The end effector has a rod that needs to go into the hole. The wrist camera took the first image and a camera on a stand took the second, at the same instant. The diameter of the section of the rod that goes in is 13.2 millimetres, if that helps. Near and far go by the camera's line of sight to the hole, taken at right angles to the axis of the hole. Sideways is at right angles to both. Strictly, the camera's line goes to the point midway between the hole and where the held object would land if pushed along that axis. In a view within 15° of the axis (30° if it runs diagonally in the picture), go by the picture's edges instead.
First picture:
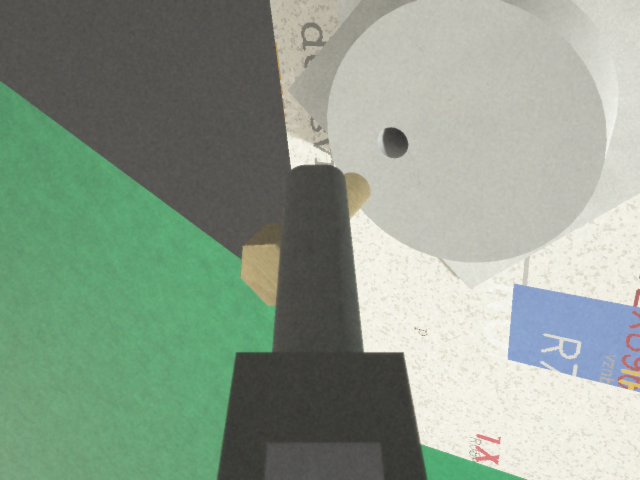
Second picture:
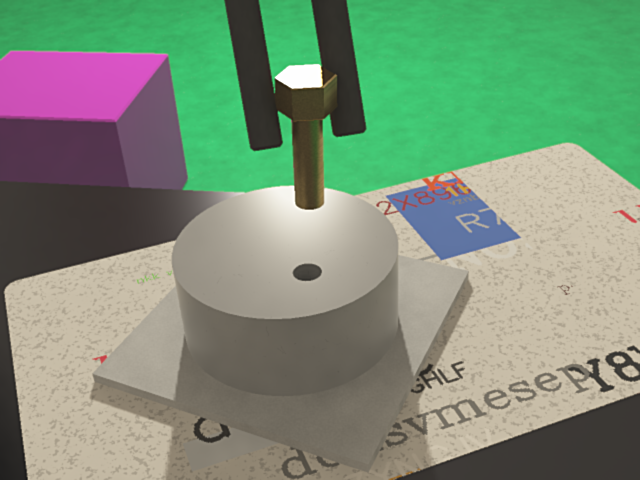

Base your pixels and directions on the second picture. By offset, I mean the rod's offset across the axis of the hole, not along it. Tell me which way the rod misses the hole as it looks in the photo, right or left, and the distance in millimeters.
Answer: Right, 3.3 millimeters
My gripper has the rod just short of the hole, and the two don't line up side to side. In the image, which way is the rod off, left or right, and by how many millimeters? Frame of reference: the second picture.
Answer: Right, 3.3 mm
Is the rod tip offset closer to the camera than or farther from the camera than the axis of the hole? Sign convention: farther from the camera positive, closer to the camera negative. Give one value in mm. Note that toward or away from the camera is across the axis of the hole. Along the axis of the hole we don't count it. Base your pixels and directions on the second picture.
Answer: 0.7
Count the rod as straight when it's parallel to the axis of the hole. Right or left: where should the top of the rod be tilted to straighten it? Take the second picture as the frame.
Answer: left
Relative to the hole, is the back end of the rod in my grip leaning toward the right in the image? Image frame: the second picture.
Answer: Yes
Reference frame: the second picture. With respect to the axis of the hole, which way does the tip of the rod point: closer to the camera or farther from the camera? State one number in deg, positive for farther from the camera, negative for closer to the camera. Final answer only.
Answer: 0
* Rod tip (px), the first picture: (354, 188)
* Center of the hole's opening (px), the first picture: (392, 142)
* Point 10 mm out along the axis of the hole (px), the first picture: (383, 151)
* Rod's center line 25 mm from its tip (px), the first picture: (323, 221)
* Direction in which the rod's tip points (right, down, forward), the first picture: [0.47, -0.50, 0.72]
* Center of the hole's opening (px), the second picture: (307, 272)
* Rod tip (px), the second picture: (309, 202)
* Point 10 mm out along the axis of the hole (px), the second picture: (306, 254)
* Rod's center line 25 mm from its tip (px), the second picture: (308, 152)
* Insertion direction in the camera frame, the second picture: [0.05, 0.82, 0.57]
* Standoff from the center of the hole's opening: 38.0 mm
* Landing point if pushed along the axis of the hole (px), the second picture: (314, 270)
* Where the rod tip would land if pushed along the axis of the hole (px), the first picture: (392, 150)
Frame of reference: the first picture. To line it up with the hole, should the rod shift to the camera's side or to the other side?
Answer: the camera's side
